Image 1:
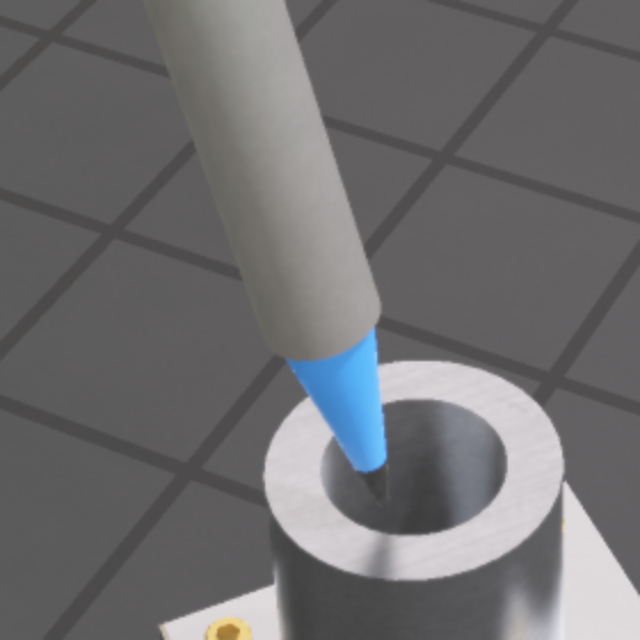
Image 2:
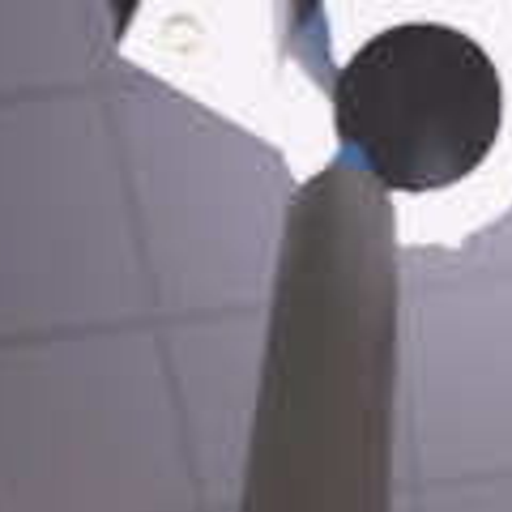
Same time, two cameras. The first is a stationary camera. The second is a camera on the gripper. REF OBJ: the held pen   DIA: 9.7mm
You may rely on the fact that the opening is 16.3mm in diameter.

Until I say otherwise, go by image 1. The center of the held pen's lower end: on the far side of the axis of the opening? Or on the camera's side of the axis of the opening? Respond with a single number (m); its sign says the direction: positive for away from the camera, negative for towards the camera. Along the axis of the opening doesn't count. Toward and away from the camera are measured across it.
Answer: -0.006

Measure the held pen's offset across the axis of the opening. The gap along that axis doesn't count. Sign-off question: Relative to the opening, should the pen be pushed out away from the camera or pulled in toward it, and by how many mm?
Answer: Out away from the camera, 6 mm

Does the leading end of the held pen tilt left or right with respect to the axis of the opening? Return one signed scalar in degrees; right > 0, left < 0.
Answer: +11.0

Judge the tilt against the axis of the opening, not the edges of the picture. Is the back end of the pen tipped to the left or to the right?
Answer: left

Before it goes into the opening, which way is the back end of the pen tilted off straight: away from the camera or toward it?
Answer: The back end is tilted 1.7° away from the camera.

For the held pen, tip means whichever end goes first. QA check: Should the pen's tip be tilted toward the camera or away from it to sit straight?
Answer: The tip should be tilted 1.7° away from the camera.

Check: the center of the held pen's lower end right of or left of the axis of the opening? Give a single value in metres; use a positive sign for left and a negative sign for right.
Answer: +0.003

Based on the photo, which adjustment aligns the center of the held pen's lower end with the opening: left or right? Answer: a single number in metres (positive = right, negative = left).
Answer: +0.003

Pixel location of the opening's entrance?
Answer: (414, 465)

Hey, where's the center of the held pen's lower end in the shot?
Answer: (384, 502)

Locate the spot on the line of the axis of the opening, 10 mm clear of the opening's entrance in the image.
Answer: (409, 381)

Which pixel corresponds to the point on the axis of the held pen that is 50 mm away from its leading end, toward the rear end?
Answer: (225, 33)

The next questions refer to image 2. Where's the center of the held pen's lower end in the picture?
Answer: (350, 139)

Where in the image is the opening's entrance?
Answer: (418, 110)

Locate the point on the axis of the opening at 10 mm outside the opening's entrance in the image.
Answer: (428, 166)

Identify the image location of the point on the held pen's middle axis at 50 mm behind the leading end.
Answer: (328, 372)

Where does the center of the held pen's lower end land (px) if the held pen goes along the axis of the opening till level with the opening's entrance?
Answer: (348, 128)

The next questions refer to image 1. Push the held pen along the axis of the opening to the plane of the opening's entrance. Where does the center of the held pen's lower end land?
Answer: (385, 519)
